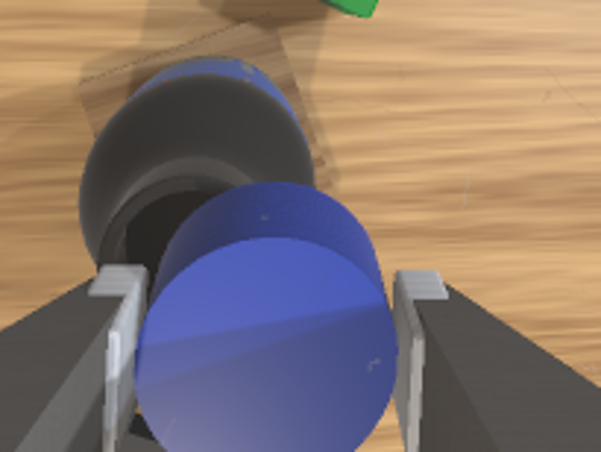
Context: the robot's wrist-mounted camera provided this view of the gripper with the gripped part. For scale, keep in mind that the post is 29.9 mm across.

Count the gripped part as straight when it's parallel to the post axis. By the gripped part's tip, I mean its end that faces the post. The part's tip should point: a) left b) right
a
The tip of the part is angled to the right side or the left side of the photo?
It is angled to the right side.
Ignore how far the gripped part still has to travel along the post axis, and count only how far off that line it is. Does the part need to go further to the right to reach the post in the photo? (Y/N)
N
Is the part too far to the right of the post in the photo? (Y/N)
Y
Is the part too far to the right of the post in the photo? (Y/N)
Y
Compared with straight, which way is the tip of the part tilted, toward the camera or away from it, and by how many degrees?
Toward the camera, 9°
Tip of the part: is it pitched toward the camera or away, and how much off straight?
Toward, 9°
